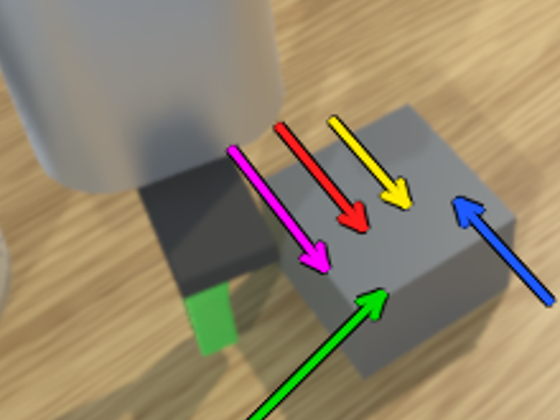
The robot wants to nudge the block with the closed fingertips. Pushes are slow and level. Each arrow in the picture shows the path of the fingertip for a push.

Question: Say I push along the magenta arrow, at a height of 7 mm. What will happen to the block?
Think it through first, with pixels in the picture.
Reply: The push goes from (232, 149) to (324, 267).
In the picture, it goes mostly down.
The center of mass is at (386, 236). Projected to the push's height, it's at (387, 257).
The push's line passes left of the center of mass.
Pushing down, left of the center of mass, turns it counterclockwise.
Answer: It slides, and turns counterclockwise by about 30° (seen from above).
